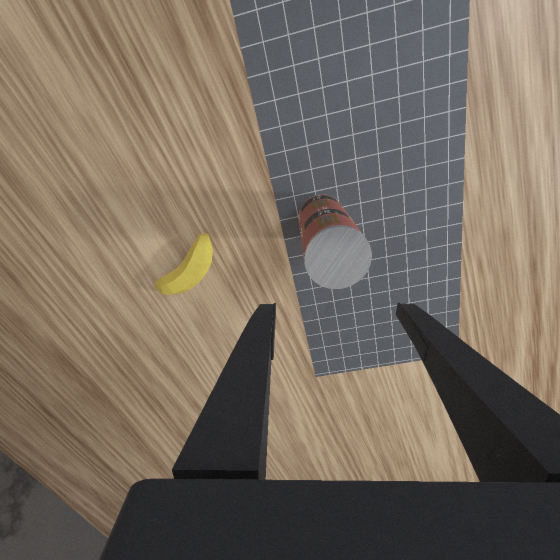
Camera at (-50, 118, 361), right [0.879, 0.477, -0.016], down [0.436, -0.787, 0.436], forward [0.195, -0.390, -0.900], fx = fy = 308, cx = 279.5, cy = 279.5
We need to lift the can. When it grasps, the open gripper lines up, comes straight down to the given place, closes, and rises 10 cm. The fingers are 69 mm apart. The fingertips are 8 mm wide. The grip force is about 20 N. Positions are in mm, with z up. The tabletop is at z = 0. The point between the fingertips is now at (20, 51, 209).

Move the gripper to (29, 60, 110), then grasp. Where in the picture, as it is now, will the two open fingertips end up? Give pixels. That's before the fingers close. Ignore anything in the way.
(293, 245) and (374, 244)

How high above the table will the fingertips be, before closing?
110 mm

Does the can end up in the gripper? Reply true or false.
true

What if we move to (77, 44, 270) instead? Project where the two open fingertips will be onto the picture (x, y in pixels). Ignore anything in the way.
(376, 446) and (535, 447)

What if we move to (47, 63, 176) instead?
(321, 286) and (424, 286)
